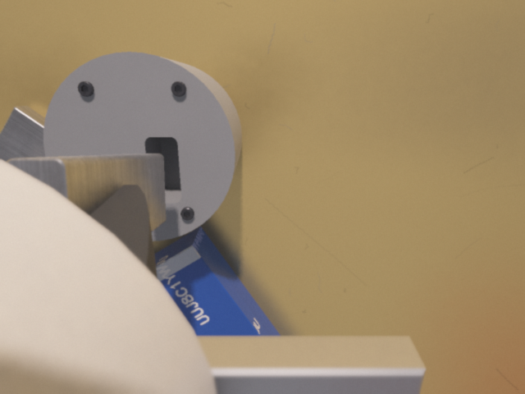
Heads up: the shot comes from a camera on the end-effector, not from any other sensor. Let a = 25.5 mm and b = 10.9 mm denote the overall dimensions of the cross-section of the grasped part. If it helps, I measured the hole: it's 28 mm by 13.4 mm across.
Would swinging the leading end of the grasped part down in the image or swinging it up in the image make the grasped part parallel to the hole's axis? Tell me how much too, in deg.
10° up
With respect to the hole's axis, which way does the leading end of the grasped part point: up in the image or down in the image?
down
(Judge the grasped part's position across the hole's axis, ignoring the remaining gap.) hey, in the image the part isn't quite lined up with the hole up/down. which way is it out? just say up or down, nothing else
down
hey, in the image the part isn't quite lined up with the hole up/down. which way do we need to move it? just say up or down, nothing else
up
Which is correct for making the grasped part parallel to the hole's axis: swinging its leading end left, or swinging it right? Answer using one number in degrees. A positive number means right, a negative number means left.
0
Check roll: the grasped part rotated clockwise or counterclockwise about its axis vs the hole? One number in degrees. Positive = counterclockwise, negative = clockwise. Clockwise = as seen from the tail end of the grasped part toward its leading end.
0
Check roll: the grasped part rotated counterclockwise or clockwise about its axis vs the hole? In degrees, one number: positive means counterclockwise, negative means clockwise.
0
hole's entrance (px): [163, 170]
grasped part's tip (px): [150, 188]
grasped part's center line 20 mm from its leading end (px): [129, 196]
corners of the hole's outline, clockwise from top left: [144, 136], [177, 136], [182, 203], [150, 203]
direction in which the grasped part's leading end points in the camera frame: [0.00, -0.14, 0.99]
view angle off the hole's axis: 21°
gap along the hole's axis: 18.8 mm
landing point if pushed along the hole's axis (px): [164, 176]
